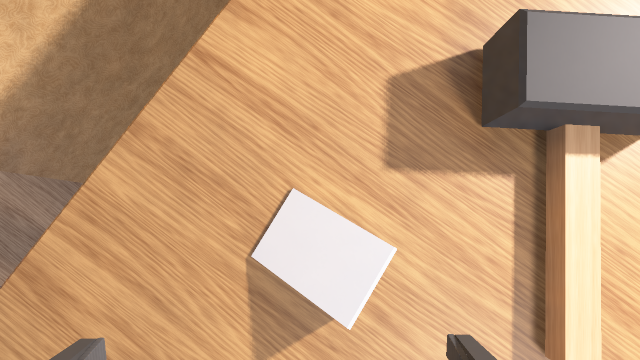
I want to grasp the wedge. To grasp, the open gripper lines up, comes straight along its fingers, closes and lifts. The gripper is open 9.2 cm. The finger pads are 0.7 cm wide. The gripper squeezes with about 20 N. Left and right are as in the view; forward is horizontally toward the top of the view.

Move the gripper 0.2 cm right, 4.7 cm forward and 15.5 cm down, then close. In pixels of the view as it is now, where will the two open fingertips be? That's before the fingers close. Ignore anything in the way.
(230, 198) and (371, 197)

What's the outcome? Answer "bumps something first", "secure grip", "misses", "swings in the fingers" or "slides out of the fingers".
slides out of the fingers

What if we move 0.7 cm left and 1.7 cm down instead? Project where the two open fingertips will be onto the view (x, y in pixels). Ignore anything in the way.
(109, 331) and (406, 328)

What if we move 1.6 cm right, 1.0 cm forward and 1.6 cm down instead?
(187, 296) and (480, 294)

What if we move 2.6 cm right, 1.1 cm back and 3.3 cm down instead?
(229, 350) and (492, 347)

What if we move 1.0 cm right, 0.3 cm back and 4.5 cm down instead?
(193, 319) and (435, 317)

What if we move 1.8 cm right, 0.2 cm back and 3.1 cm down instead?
(202, 326) and (469, 323)
